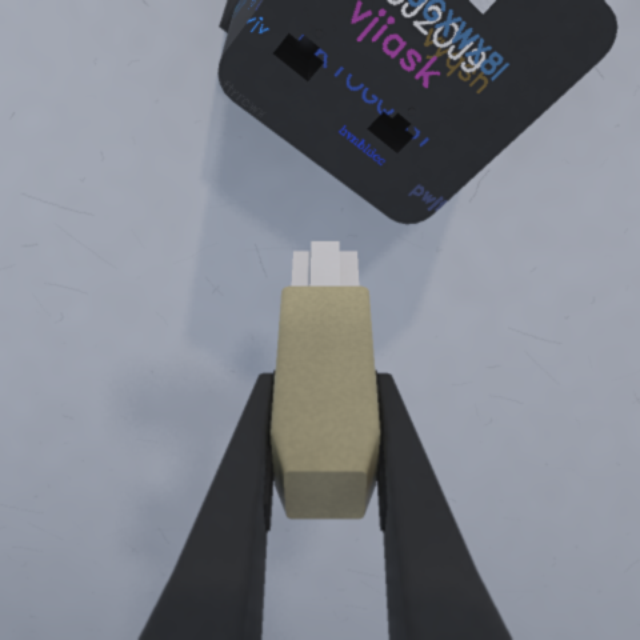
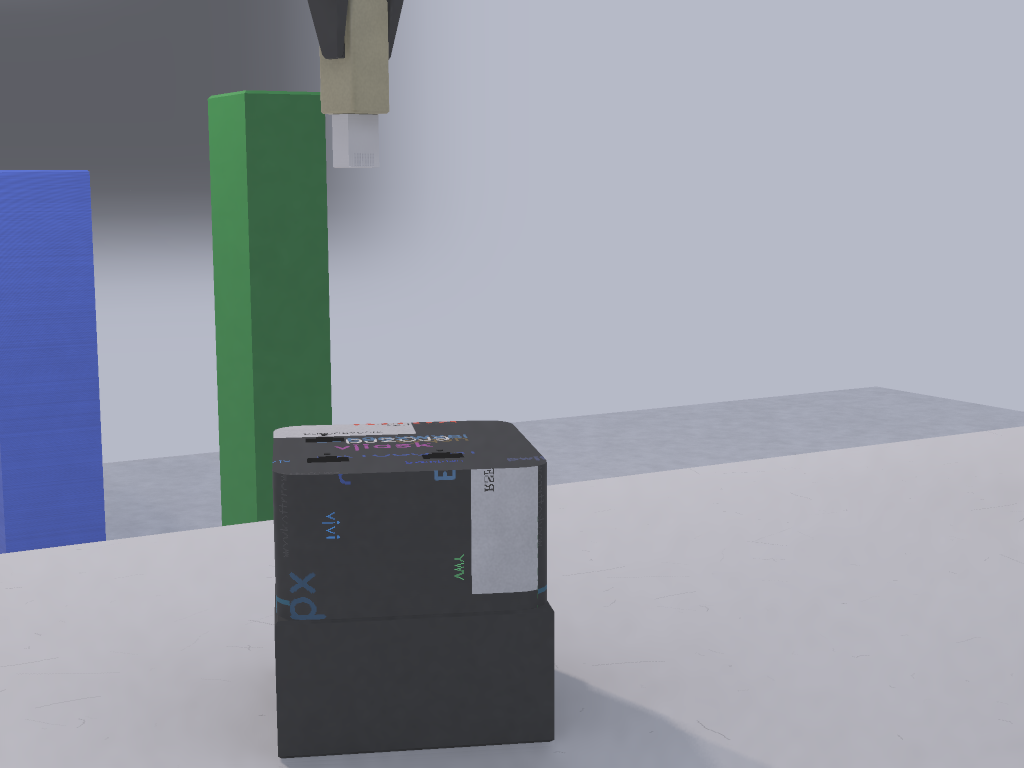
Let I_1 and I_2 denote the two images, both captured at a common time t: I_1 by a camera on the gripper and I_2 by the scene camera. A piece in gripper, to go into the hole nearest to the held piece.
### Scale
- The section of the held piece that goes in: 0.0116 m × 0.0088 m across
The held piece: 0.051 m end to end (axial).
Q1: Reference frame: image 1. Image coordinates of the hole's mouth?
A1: (298, 57)

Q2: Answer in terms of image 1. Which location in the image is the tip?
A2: (325, 265)

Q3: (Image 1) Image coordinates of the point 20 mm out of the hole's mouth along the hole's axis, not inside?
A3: (296, 88)

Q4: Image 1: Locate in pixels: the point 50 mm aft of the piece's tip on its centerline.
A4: (325, 487)

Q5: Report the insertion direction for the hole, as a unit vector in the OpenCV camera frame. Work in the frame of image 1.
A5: [0.00, -0.65, 0.76]

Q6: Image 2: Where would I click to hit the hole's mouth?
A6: (328, 459)

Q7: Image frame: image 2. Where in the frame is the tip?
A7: (356, 167)

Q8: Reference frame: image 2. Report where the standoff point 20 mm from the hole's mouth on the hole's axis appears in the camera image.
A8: (326, 391)

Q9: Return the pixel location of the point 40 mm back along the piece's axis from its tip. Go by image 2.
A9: (353, 22)

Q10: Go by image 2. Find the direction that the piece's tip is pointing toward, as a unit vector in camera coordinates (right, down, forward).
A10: [0.01, 0.99, 0.14]

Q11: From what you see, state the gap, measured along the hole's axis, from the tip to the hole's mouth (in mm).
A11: 83.9 mm

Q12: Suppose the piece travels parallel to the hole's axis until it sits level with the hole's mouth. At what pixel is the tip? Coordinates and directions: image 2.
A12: (362, 459)

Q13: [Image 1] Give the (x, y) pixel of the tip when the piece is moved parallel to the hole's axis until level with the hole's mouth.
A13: (325, 82)

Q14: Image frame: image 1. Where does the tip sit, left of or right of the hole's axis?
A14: Right

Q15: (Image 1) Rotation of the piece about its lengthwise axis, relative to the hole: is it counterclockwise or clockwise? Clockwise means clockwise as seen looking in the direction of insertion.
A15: Counterclockwise

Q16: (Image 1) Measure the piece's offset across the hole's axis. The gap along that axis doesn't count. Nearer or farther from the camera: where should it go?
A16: nearer

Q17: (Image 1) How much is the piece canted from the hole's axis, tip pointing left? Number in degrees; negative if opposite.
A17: 0.0

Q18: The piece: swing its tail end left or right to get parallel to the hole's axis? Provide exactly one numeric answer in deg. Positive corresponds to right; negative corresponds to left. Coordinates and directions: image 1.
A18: 0.0

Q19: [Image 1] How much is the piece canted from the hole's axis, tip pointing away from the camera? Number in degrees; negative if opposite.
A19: 0.0
